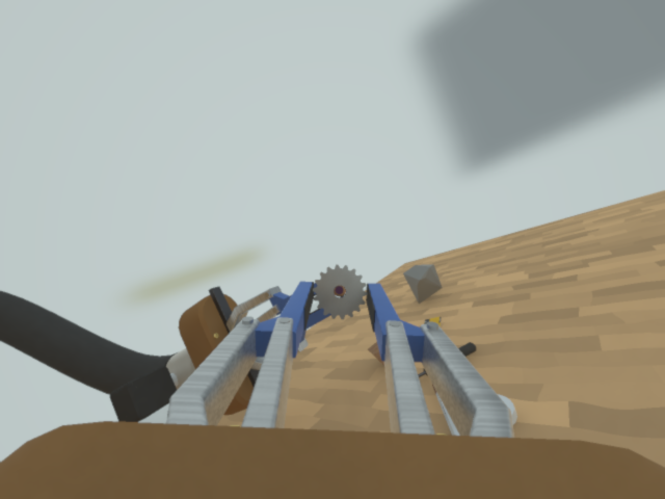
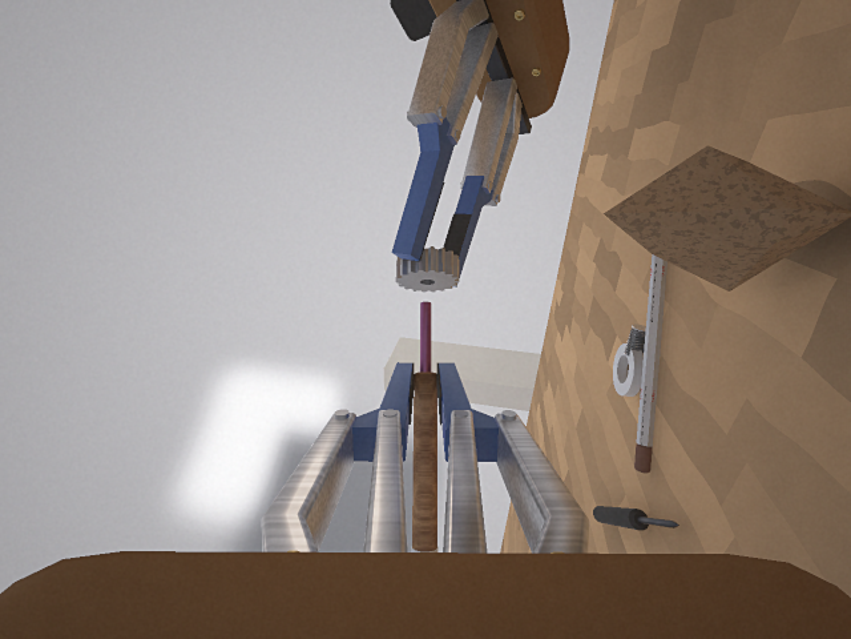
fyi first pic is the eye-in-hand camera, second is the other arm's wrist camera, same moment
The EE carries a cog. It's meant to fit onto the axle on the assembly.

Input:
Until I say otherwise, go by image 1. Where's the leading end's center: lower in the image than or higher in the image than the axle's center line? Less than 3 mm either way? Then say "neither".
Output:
neither

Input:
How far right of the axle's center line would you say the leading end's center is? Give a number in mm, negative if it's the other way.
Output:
0.4

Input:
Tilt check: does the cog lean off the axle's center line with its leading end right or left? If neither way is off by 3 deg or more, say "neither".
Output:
neither

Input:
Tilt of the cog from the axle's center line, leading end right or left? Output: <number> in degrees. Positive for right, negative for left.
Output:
0
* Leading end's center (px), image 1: (339, 291)
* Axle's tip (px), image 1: (339, 290)
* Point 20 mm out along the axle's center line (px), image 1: (339, 290)
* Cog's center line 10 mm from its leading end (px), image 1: (339, 291)
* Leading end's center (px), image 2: (427, 282)
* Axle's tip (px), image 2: (425, 303)
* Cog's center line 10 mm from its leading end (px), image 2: (427, 264)
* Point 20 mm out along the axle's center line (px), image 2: (426, 266)
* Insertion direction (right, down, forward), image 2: [0.00, 0.97, -0.25]
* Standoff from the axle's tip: 11.3 mm
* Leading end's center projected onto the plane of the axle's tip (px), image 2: (427, 303)
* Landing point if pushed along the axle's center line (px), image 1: (339, 291)
